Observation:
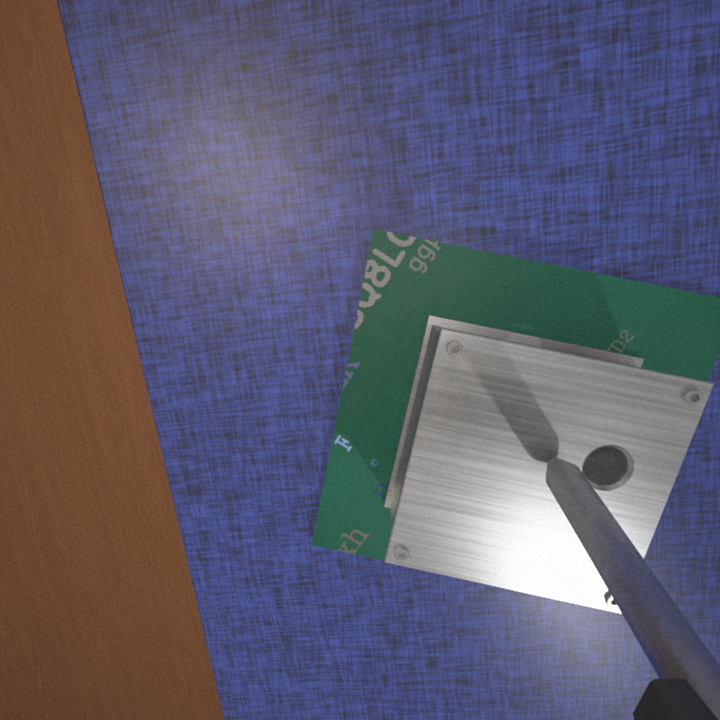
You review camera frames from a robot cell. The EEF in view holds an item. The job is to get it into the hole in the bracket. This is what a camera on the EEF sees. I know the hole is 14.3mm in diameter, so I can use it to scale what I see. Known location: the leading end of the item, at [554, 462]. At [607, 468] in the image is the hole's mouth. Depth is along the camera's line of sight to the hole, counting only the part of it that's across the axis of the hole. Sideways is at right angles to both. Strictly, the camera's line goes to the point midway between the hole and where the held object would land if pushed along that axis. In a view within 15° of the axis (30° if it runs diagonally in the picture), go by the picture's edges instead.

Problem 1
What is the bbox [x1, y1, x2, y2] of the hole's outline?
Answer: [585, 448, 630, 487]

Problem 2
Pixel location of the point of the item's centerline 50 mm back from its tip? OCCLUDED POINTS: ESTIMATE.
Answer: [646, 606]

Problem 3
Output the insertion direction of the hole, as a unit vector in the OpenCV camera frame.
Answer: [0.07, -0.21, 0.97]

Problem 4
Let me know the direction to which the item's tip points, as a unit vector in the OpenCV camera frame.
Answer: [0.00, -0.44, 0.90]

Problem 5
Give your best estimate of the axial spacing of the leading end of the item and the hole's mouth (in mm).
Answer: 1.8 mm

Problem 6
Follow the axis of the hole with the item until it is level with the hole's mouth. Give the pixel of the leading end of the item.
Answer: [552, 460]

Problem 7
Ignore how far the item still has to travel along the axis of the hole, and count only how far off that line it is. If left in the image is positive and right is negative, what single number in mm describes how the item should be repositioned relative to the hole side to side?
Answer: -11.2 mm

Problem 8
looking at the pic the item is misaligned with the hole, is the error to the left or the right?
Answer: to the left

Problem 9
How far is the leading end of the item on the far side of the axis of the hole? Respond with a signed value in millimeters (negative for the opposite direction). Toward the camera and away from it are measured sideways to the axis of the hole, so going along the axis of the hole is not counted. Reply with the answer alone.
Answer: -14.7

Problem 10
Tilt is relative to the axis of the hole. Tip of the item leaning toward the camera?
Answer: Yes

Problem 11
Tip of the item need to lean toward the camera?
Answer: No

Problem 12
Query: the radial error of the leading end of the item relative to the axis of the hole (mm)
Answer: 18.5 mm
